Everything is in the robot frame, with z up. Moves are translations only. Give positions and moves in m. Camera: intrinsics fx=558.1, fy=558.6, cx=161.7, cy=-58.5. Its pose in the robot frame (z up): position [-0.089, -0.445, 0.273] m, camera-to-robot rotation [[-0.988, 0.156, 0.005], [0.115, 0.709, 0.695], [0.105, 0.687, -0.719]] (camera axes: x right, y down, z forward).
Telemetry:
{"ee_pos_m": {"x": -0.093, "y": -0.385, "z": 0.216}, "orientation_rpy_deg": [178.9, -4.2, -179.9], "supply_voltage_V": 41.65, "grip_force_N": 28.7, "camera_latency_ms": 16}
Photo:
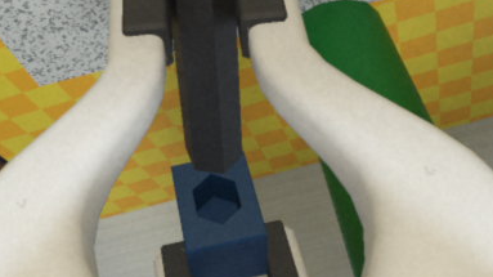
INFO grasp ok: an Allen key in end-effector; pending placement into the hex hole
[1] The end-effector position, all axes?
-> {"x": -0.093, "y": -0.385, "z": 0.216}
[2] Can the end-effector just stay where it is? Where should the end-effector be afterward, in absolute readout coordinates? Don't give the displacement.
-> {"x": -0.093, "y": -0.385, "z": 0.216}
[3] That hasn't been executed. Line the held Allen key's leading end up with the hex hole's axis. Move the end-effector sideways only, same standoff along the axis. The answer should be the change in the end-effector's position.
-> {"x": 0.000, "y": 0.000, "z": -0.003}
